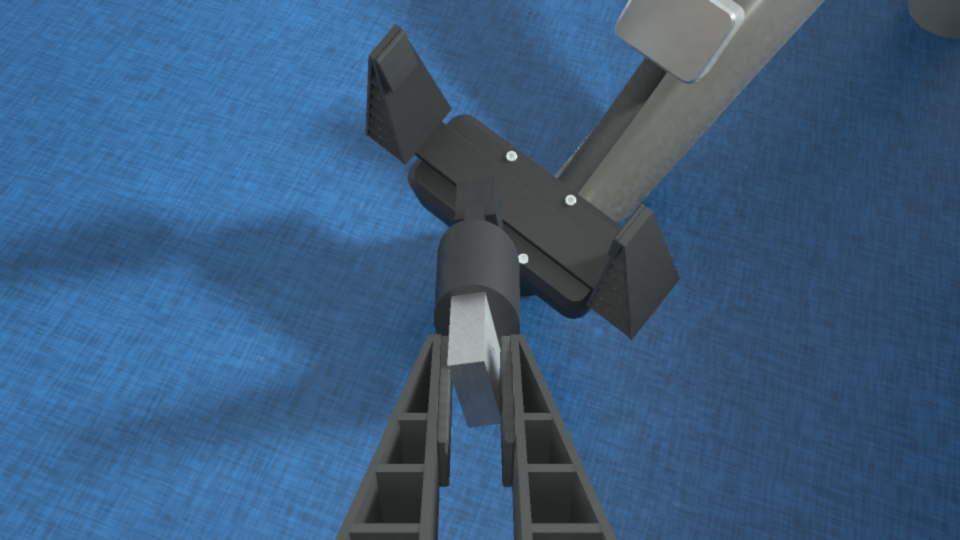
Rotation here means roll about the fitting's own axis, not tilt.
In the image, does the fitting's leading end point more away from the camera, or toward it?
Away
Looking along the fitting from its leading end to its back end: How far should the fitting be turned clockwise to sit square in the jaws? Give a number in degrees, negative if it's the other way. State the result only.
-11
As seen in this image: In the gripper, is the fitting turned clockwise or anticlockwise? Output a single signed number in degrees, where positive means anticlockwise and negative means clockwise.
+11
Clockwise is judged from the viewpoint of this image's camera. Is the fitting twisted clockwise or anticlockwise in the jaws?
Anticlockwise
